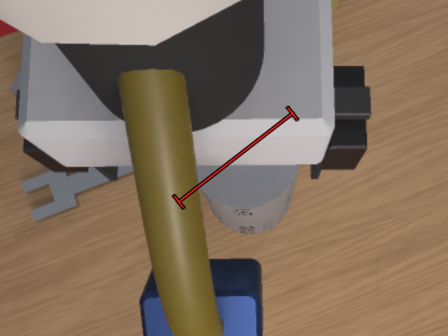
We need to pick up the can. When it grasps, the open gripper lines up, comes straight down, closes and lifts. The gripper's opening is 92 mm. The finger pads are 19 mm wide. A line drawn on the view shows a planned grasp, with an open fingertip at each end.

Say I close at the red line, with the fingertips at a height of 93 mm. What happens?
It's held firmly, and lifts cleanly.
